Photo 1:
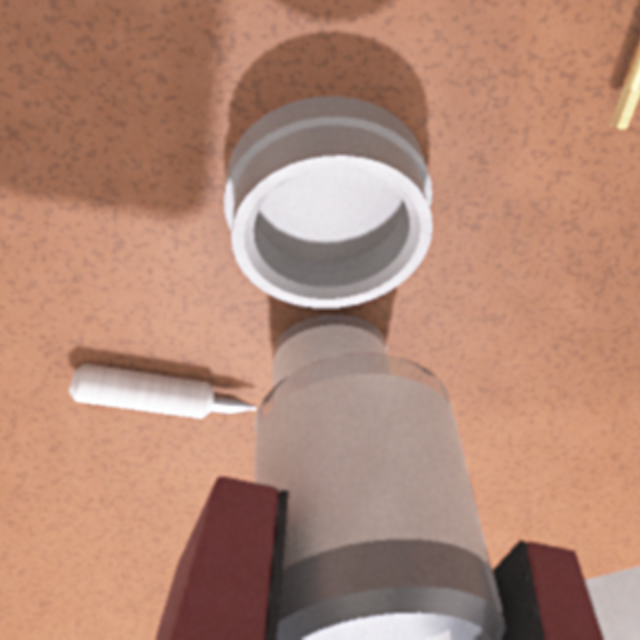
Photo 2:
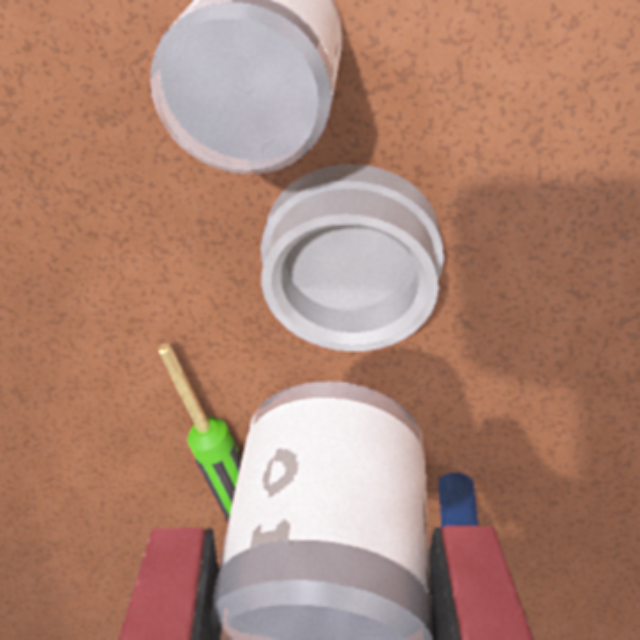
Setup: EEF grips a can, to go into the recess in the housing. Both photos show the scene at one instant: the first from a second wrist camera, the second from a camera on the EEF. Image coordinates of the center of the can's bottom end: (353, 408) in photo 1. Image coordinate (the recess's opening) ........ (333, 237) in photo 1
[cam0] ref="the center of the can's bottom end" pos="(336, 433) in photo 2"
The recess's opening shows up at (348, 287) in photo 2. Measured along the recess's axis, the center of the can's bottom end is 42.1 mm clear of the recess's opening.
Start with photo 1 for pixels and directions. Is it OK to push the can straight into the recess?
Yes. It's lined up and straight, so guide it straight in.
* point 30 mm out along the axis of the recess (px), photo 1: (345, 350)
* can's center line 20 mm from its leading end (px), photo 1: (366, 528)
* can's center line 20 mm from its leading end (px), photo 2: (327, 536)
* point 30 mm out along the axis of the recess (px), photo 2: (340, 383)
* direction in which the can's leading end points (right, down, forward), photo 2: [0.10, -0.55, 0.83]
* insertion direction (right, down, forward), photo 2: [0.10, -0.55, 0.83]
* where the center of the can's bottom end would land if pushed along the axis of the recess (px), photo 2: (348, 287)
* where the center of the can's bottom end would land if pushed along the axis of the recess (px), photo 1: (333, 237)
